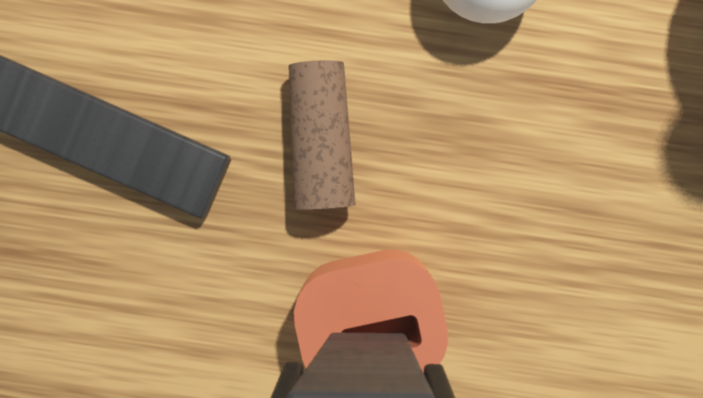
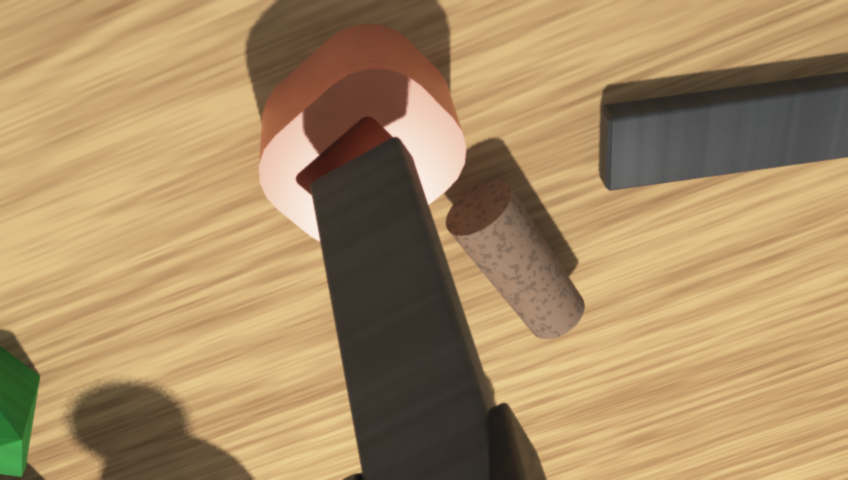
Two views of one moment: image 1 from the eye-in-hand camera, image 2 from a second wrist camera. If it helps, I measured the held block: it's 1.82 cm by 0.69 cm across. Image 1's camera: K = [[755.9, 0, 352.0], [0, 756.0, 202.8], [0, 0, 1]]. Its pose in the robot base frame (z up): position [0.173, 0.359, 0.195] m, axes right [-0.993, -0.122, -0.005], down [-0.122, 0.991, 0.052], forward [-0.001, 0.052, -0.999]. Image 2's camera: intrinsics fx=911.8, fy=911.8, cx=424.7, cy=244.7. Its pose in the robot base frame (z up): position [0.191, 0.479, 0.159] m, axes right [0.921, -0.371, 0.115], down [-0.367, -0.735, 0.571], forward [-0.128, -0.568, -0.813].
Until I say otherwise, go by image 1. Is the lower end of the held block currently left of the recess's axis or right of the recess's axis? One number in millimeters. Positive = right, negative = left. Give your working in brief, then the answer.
Leading end at (367, 347), recess at (381, 337)
Gap along the axis ≈ 7.5 mm
Pushed straight in, it lands at (367, 340)
Its miss has a component of 13.8 px left
Scale that way ≈ 4.09 px/mm
Offset = 13.8 / 4.09 = 3.4 mm
Answer: -3.4
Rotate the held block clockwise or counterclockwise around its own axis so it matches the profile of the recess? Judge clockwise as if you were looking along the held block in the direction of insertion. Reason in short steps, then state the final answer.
Across its leading end, its midline runs from (332, 346) to (402, 347)
Matched to the recess, that would run from (333, 354) to (402, 340)
So it's rolled about 13° clockwise
Answer: Counterclockwise
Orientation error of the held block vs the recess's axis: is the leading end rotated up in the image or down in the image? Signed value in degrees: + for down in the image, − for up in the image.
+8
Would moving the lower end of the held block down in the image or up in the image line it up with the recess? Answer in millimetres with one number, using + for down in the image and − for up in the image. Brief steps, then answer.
Leading end at (367, 347), recess at (381, 337)
Gap along the axis ≈ 7.5 mm
Pushed straight in, it lands at (367, 340)
Its miss has a component of 2.1 px down in the image
Scale that way ≈ 4.04 px/mm
Offset = 2.1 / 4.04 = 0.5 mm
Answer: -0.5
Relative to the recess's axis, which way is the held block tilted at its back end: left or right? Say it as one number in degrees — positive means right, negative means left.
-1
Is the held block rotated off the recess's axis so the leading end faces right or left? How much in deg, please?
1 degree right
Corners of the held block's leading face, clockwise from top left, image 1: (332, 335), (402, 336), (402, 359), (332, 358)
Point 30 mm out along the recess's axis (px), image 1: (385, 371)
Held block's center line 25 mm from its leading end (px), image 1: (366, 360)
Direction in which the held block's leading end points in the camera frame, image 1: [0.03, 0.09, 1.00]
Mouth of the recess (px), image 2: (344, 160)
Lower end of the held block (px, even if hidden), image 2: (361, 169)
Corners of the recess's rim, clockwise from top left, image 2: (291, 178), (367, 112), (397, 141), (322, 204)
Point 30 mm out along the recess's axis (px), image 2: (352, 254)
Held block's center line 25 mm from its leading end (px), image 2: (385, 264)
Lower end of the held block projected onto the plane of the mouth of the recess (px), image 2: (358, 149)
